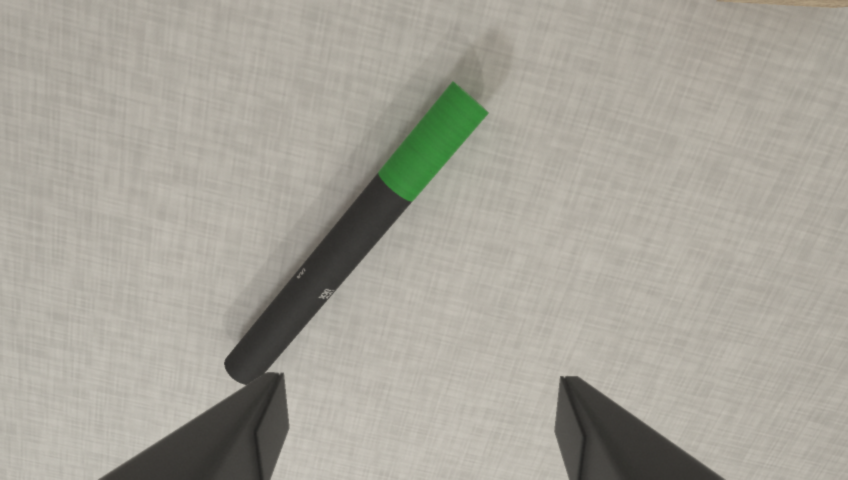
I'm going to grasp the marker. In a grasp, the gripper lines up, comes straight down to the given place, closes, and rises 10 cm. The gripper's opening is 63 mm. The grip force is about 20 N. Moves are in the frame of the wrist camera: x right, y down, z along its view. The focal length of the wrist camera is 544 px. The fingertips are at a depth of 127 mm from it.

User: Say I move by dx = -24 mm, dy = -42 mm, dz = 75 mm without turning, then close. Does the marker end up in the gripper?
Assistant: Yes

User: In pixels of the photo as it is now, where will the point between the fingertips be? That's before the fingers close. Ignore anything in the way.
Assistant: (358, 230)

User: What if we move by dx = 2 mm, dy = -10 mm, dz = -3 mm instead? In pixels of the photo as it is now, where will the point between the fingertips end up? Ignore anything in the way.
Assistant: (428, 364)

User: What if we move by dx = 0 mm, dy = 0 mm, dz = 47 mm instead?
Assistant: (422, 358)
